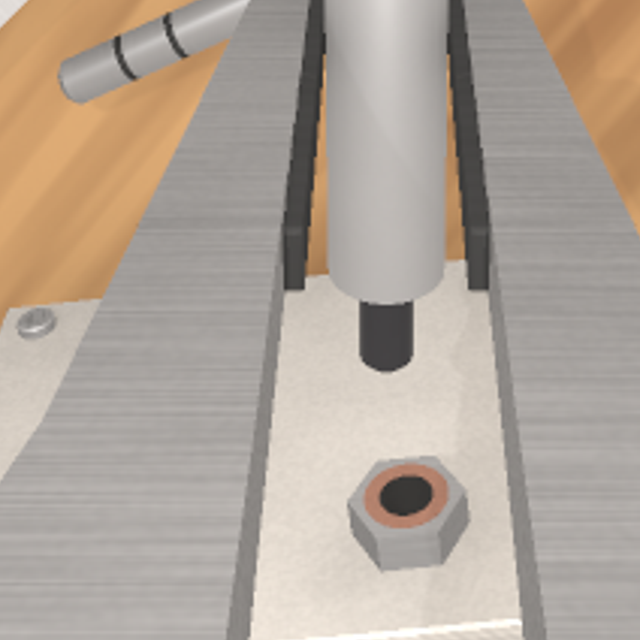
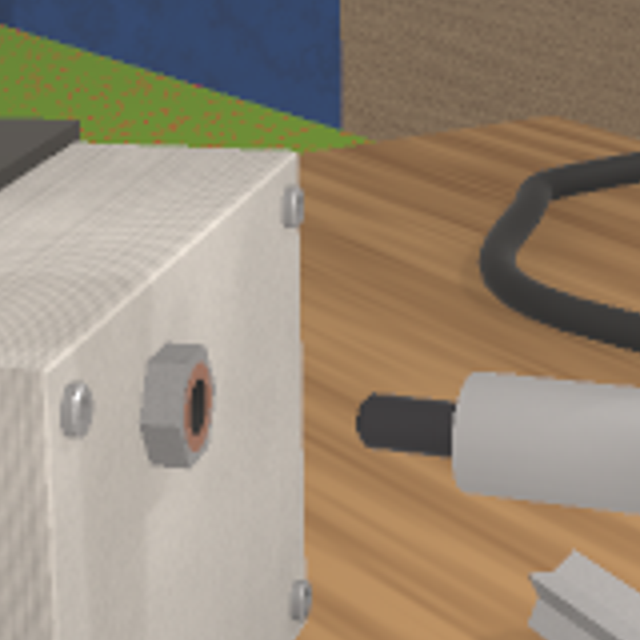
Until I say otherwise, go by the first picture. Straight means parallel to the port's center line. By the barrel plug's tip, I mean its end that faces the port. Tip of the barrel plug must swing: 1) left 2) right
2
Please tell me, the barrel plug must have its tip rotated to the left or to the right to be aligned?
To the right.
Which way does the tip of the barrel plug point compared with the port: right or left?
Left
